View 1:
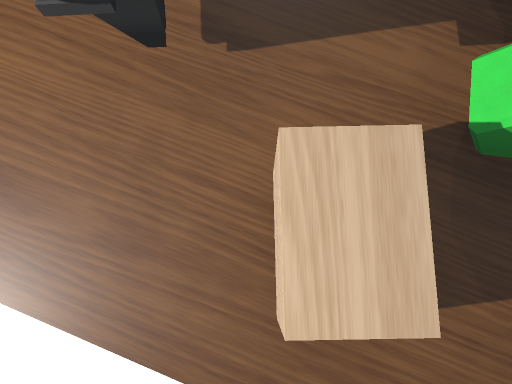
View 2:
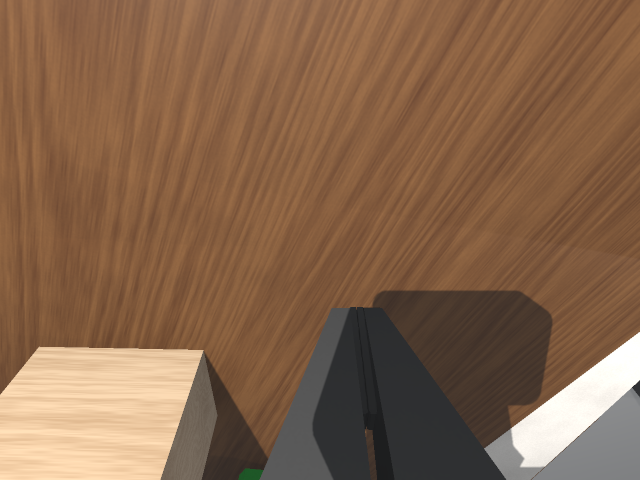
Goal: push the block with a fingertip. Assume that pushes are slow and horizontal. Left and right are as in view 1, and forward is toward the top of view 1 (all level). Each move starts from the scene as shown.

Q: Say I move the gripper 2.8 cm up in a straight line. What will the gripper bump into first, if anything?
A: Nothing

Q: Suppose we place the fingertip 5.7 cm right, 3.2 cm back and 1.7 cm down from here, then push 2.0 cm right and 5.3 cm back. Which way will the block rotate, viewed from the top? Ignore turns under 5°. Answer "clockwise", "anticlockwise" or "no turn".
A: no turn

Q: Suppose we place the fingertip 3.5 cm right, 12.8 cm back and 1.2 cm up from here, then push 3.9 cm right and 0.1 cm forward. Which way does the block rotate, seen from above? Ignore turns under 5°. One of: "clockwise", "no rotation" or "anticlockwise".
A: anticlockwise

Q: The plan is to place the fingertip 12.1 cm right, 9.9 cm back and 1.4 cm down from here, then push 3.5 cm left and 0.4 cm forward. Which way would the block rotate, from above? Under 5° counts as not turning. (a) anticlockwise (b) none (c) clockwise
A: b

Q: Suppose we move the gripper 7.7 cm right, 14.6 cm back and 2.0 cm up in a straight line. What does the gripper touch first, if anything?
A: The block
